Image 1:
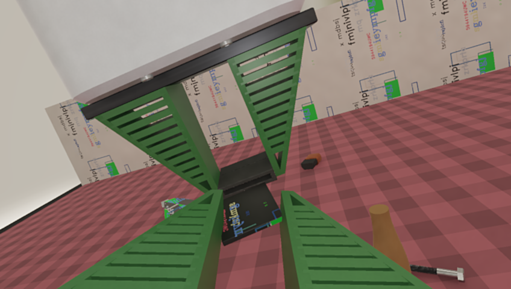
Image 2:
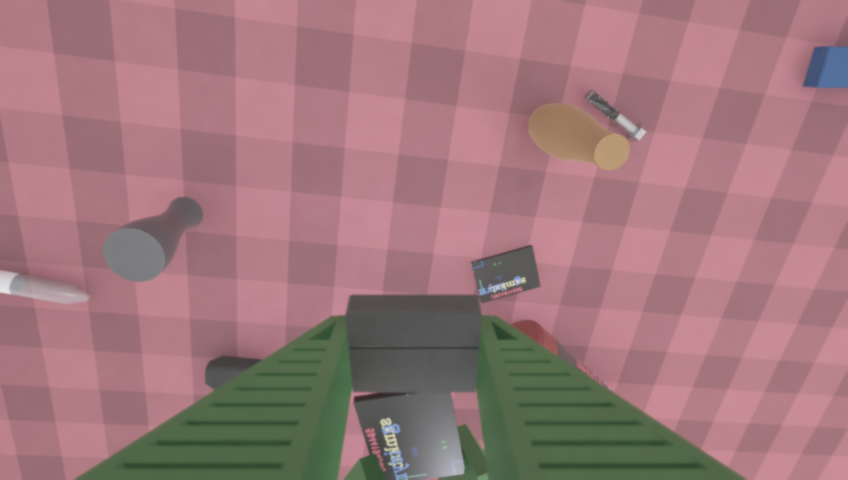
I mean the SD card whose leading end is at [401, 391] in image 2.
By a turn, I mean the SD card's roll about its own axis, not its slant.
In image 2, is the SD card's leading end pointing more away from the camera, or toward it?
toward

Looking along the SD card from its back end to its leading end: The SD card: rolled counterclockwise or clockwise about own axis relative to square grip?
counterclockwise
